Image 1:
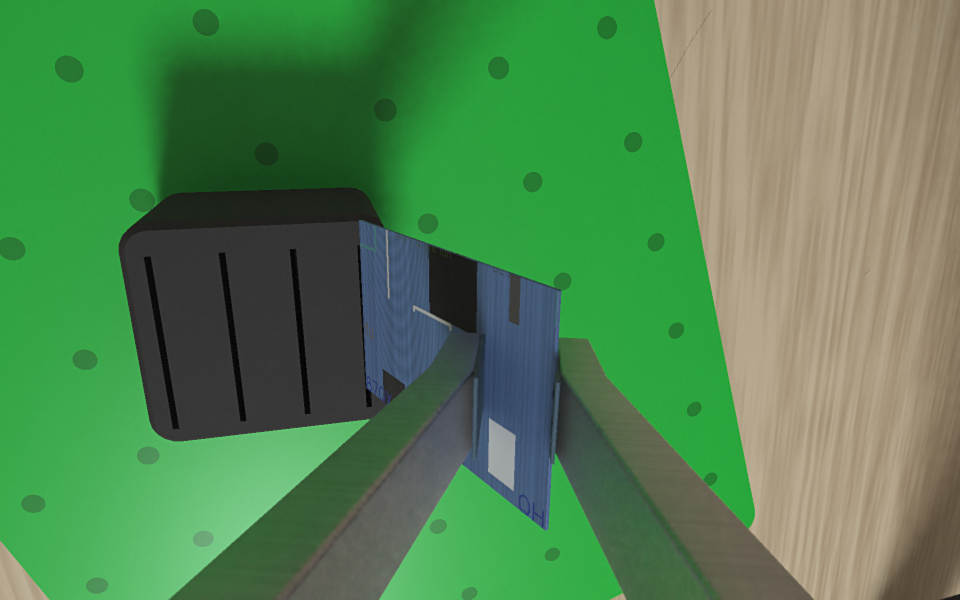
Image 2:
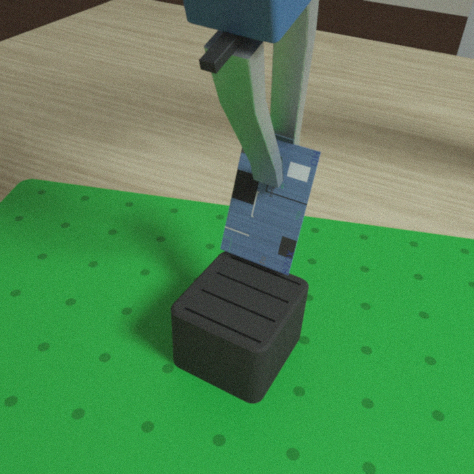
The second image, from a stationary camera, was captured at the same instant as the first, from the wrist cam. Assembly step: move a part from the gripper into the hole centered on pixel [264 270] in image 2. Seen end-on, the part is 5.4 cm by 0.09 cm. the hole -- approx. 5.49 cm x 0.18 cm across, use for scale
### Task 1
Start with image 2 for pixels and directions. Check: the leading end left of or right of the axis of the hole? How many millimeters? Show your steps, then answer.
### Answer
Leading end at [253, 261], hole at [264, 270]
Gap along the axis ≈ 3.8 mm
Pushed straight in, it lands at [253, 266]
Its miss has a component of 11.8 px left
Scale that way ≈ 1.43 px/mm
Offset = 11.8 / 1.43 = 8.3 mm
=> 8.3 mm left
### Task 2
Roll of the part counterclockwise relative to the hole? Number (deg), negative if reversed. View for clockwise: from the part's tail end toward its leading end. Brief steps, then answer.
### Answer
Across its leading end, its midline runs from [222, 249] to [286, 274]
Matched to the hole, that would run from [221, 249] to [286, 274]
So it's rolled about 1° clockwise
=> -1
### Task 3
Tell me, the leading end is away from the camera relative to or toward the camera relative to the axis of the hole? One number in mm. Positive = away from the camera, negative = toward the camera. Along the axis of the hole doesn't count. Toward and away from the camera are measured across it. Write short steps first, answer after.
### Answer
Image 2: leading end at [253, 261], hole at [264, 270]
Image 1: leading end at [363, 307], hole at [365, 329]
Let g be the gap along the axis, d the offset away from image 2's camera, and s the offset to the right in image 2
s ≈ -8.2 mm
In image 2 it looks 5.1 mm out along the axis: 0.75 g + 0.66 d + 0.01 s = 5.1
In image 1 it looks 1.2 mm across the axis (right is positive): 0.97 d + 0.25 s = 1.2
Solving: g = 4.0 mm, d = 3.4 mm
=> 3.4
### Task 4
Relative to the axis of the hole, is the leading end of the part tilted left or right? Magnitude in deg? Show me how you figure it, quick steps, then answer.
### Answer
Leading end at [253, 261]
50 mm back along its center line: [269, 193]
If it were straight, that would be at [258, 202]
The difference has a component of 10.4 px right
At about 1.53 px/mm, that's 10.4 / 1.53 = 6.8 mm
Its tail end leans asin(6.8 / 50) = 8° that way, so its leading end points left
=> 8° left
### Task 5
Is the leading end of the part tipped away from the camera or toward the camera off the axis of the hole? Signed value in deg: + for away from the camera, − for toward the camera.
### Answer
-20
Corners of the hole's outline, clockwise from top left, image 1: [357, 247], [363, 246], [372, 405], [366, 406]
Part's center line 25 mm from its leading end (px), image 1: [404, 330]
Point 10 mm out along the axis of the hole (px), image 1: [367, 341]
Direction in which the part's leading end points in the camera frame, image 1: [-0.59, -0.25, 0.77]
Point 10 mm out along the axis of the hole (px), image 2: [265, 259]
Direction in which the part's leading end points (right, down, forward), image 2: [-0.21, 0.93, 0.32]
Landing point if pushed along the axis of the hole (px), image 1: [362, 303]
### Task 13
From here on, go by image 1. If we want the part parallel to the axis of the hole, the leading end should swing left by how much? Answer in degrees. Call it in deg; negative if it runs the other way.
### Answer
-21
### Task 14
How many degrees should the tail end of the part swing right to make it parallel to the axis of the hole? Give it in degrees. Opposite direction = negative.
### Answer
-21
